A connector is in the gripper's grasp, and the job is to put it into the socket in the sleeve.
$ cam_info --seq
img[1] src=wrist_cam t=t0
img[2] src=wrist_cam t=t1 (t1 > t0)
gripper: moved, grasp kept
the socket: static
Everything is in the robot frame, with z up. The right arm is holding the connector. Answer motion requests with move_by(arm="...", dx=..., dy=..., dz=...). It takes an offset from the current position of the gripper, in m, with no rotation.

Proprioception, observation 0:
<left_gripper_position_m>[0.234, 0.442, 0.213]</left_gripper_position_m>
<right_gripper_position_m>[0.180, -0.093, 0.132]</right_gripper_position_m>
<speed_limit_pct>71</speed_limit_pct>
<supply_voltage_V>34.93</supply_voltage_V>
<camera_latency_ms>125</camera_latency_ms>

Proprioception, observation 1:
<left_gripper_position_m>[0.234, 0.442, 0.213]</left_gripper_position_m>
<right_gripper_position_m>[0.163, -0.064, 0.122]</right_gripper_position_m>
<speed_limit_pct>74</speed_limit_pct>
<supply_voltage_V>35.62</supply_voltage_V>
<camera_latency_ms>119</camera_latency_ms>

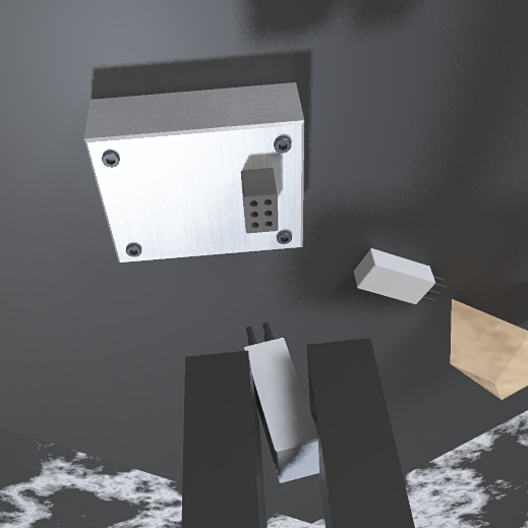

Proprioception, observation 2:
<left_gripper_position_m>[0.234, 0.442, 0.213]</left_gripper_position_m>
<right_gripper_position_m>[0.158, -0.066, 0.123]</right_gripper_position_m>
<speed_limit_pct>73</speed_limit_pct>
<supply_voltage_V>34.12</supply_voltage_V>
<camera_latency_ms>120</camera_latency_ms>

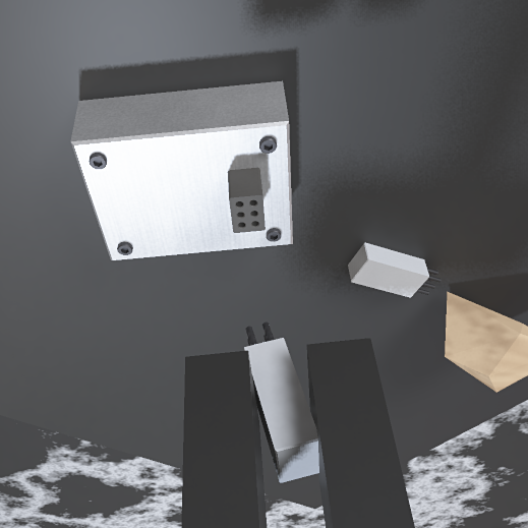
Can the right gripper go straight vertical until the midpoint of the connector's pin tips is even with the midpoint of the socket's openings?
move_by(arm="right", dx=0.000, dy=0.000, dz=-0.043)

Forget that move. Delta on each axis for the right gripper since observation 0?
[-0.022, 0.027, -0.009]

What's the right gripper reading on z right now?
0.123 m
